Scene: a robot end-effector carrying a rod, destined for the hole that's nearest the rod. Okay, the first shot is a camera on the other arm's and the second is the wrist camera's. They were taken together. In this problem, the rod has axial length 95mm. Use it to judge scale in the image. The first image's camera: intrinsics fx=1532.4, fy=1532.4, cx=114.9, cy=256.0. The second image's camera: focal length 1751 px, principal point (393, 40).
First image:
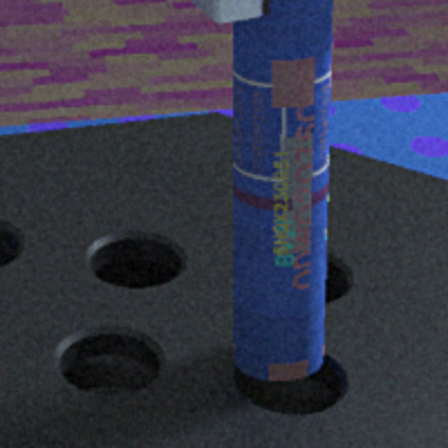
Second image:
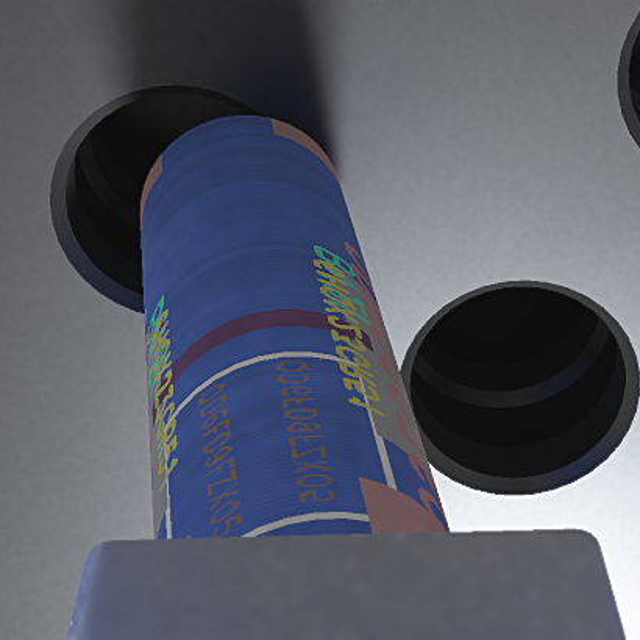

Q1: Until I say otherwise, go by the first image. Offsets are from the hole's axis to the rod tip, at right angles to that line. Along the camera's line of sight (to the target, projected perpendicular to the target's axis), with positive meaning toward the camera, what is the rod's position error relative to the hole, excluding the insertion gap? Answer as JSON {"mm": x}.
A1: {"mm": -5.0}
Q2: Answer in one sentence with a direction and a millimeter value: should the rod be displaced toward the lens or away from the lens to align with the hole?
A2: It should be displaced 5.0 mm toward the lens.
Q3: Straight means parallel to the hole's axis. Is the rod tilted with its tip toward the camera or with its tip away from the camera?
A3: It's tilted 6° with its tip toward the camera.
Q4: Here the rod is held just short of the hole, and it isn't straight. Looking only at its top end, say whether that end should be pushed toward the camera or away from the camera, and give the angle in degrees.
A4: Toward the camera, 6°
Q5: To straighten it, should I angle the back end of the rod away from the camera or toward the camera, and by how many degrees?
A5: Toward the camera, 6 degrees
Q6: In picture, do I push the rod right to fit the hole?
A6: Yes
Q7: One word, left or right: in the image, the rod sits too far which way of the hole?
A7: left
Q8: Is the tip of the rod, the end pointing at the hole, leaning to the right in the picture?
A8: Yes
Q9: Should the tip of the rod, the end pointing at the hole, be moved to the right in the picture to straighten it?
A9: No
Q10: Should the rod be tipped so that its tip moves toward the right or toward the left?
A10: Its tip should move toward the left.
